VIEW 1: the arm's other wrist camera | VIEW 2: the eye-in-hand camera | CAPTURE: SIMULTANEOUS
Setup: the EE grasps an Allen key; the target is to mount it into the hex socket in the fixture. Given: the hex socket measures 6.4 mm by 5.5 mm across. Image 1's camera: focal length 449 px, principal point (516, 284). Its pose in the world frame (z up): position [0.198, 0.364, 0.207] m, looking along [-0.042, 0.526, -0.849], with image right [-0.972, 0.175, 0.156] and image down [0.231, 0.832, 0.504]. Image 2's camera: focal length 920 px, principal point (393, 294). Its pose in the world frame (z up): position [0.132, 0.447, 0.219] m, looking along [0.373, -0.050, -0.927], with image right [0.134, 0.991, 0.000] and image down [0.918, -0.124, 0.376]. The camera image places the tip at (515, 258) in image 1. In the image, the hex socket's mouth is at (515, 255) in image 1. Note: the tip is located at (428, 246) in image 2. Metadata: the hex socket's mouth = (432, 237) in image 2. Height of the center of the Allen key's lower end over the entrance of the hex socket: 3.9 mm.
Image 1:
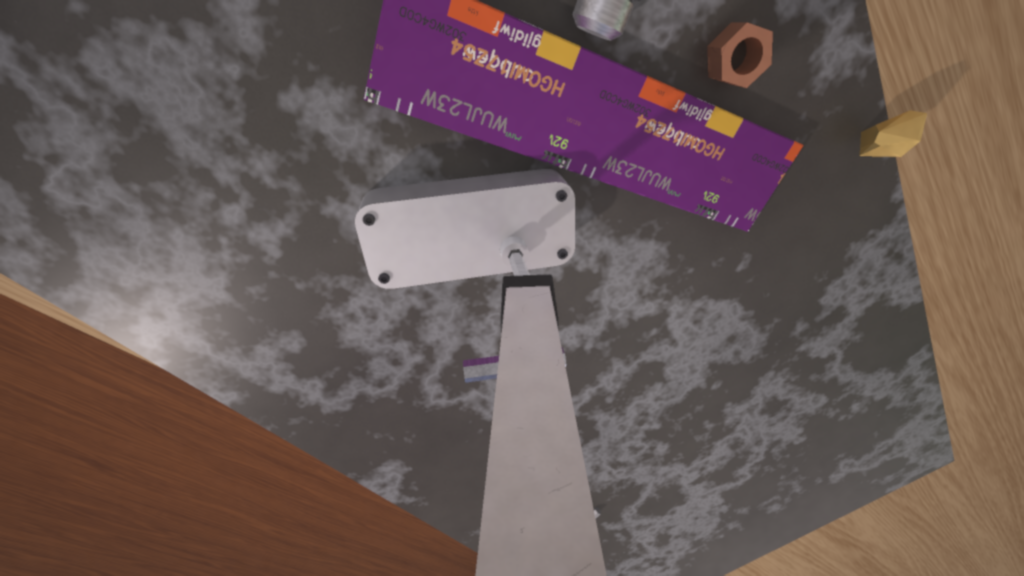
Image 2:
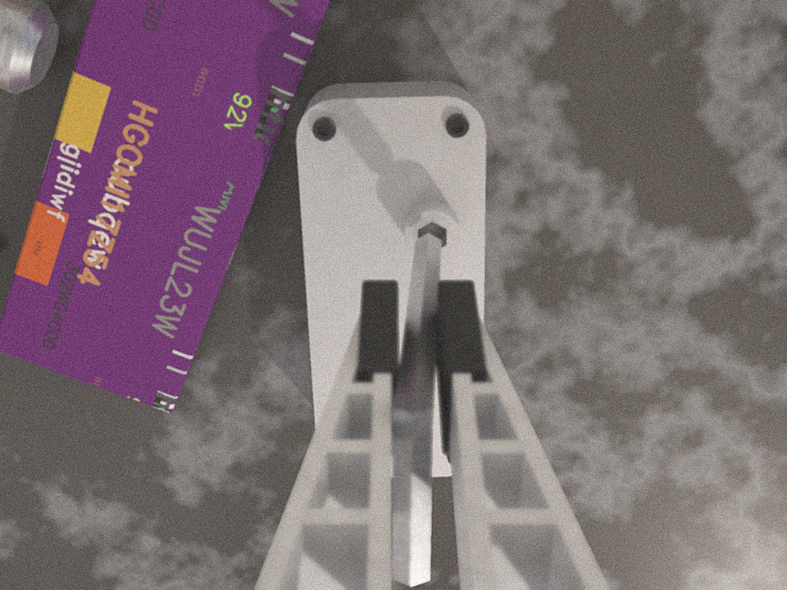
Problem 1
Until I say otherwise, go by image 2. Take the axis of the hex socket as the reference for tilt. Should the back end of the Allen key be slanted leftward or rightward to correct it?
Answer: It should be slanted rightward.

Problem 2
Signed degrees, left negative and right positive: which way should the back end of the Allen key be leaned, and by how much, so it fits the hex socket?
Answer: +4°

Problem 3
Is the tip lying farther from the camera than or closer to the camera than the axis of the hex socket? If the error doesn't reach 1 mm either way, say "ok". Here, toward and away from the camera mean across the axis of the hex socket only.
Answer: ok

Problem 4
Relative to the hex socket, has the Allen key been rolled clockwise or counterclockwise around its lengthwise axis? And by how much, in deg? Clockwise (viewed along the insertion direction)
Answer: 1° clockwise
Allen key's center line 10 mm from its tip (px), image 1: (519, 269)
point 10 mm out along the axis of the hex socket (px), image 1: (519, 267)
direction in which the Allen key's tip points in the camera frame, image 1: [-0.15, -0.45, 0.88]
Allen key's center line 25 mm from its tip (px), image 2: (424, 297)
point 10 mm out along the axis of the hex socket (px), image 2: (434, 255)
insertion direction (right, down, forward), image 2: [0.00, -0.38, 0.93]
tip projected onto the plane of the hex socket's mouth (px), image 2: (427, 239)
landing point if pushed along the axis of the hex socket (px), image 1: (514, 254)
